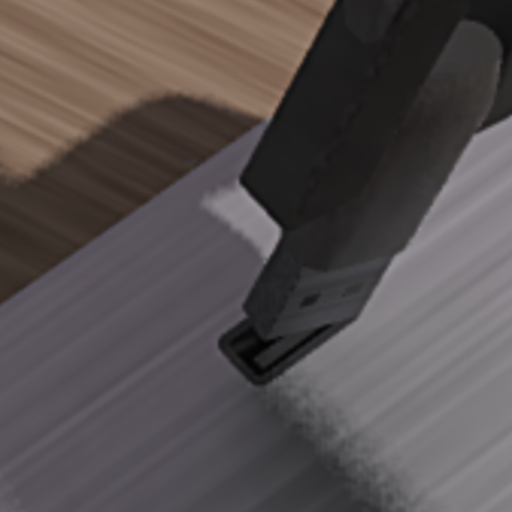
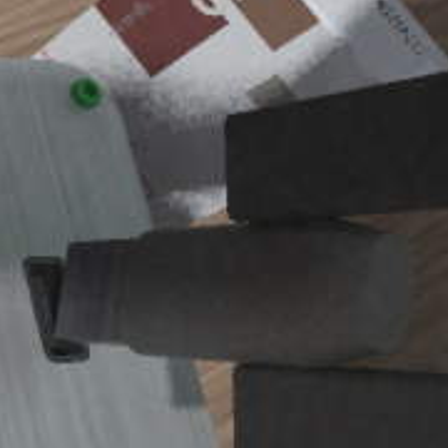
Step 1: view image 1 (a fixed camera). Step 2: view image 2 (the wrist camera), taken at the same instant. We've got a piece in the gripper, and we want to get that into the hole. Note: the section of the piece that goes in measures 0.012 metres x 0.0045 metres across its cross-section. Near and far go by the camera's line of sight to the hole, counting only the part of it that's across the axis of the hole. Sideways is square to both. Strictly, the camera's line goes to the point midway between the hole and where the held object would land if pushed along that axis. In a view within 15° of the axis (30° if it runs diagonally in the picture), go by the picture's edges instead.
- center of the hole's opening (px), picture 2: [55, 308]
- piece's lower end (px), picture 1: [300, 312]
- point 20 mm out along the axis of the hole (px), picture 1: [309, 229]
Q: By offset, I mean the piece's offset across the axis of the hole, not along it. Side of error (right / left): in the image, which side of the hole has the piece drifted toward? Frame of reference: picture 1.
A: Right
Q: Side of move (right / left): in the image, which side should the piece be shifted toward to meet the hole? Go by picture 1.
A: Left
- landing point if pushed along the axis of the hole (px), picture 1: [295, 337]
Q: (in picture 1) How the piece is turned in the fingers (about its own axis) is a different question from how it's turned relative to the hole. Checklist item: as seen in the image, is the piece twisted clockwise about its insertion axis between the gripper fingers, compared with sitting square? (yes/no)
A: Yes
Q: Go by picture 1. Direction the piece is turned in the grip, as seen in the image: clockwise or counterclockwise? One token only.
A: clockwise
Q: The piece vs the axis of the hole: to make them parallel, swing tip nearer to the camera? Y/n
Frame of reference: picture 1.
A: no
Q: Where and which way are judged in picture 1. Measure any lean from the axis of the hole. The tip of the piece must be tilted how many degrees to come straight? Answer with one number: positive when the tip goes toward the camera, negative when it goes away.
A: -14°
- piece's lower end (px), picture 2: [75, 292]
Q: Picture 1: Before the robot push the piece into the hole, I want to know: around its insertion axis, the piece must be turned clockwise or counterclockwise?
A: Counterclockwise
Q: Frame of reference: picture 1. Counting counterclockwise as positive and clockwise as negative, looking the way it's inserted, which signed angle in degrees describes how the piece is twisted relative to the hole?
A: -12°
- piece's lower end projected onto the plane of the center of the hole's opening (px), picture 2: [47, 306]
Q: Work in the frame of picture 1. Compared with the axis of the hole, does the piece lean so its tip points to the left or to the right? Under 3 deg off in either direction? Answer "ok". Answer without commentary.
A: left
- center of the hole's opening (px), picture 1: [289, 327]
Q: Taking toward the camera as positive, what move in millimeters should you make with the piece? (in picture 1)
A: -1.0 mm
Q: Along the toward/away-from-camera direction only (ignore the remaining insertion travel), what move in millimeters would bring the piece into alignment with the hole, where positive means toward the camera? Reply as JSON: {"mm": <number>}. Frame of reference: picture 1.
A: {"mm": -1.0}
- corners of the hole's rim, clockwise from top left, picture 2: [28, 263], [60, 263], [84, 354], [51, 356]
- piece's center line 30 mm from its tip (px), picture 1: [412, 117]
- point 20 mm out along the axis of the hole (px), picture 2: [170, 253]
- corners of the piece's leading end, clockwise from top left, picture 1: [239, 307], [337, 281], [360, 317], [262, 342]
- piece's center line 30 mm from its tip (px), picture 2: [287, 292]
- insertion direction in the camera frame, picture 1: [-0.01, 0.51, 0.86]
